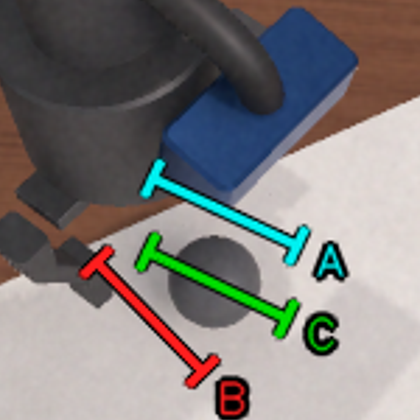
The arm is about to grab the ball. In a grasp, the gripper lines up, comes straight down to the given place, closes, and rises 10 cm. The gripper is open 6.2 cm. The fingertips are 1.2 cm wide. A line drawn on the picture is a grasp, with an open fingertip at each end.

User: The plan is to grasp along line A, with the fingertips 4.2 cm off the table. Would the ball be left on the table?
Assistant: Yes
